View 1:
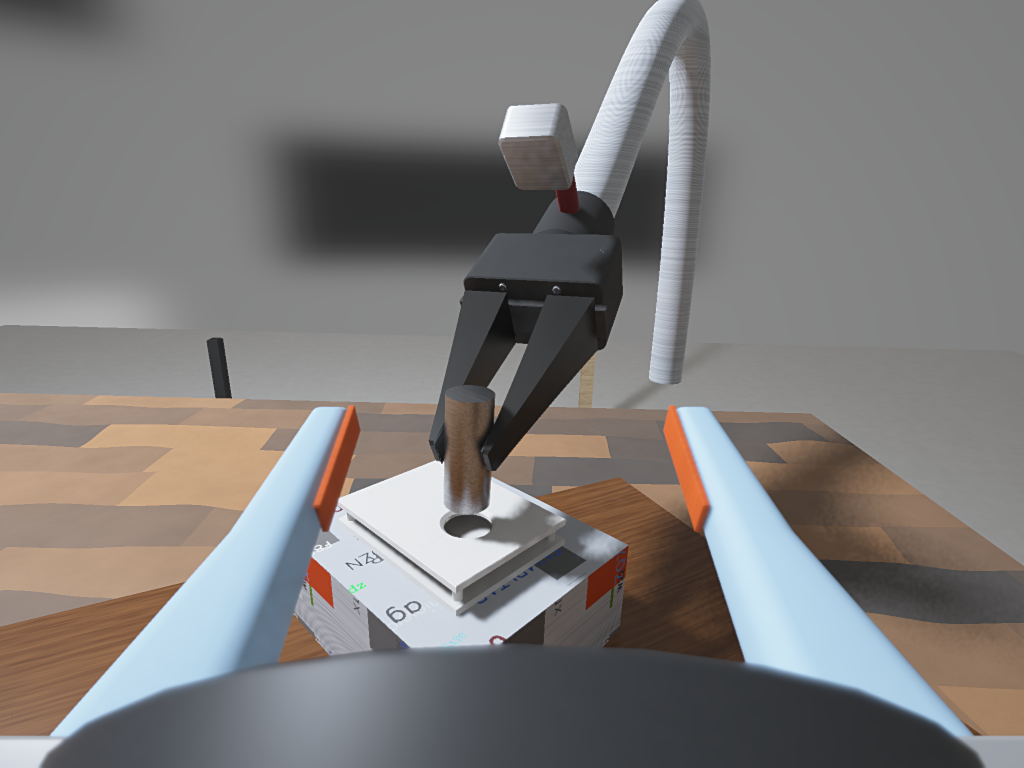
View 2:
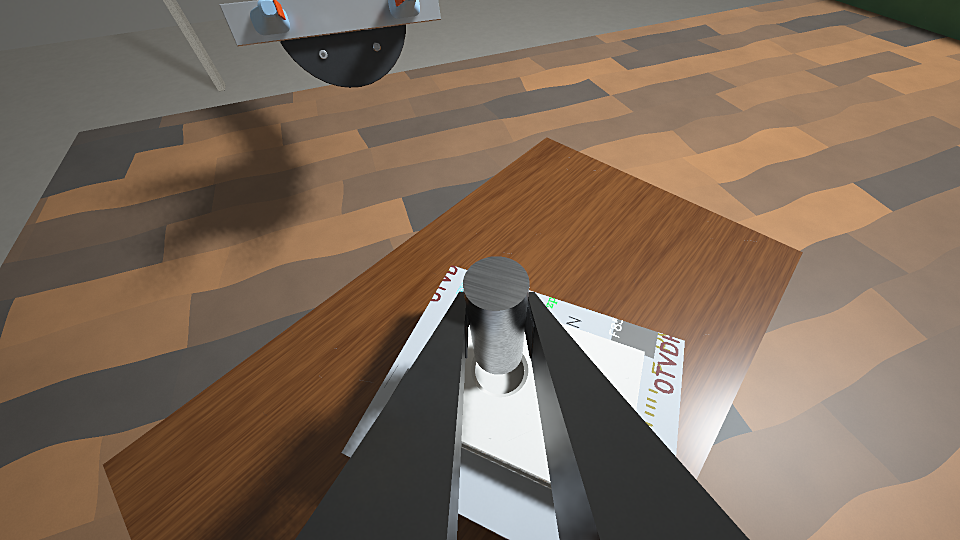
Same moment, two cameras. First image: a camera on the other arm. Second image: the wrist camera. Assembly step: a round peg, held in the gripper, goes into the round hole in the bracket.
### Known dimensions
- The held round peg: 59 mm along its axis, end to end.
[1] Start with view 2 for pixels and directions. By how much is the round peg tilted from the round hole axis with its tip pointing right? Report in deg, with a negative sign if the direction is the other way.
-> +2
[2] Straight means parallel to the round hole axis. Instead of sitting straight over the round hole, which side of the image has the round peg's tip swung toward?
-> Right
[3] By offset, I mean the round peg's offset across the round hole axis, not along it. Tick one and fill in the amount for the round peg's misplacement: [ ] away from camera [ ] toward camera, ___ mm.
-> Away from camera, 3.1 mm
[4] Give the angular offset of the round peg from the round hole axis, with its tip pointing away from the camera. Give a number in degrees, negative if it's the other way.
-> 0
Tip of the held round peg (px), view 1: (466, 501)
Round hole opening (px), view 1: (468, 521)
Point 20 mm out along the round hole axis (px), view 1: (468, 487)
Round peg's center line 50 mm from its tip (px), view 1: (469, 410)
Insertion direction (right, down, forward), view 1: [-0.03, 0.95, 0.32]
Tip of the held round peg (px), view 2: (498, 350)
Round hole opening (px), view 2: (499, 368)
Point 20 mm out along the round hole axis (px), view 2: (500, 352)
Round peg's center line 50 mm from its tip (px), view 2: (496, 295)
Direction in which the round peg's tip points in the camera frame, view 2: [0.06, 0.60, 0.80]
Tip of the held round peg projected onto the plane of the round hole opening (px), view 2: (497, 362)
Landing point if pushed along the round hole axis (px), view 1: (466, 525)
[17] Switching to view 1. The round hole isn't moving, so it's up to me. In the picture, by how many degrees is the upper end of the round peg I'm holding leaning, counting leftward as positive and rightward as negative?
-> -2°
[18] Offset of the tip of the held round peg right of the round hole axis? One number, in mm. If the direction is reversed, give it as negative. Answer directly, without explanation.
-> -0.6
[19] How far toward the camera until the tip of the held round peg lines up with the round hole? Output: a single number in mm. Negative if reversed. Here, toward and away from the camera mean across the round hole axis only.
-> -3.3
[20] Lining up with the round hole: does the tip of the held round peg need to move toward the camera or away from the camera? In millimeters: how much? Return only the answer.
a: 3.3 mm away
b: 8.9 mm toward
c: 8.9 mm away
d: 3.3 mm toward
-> a
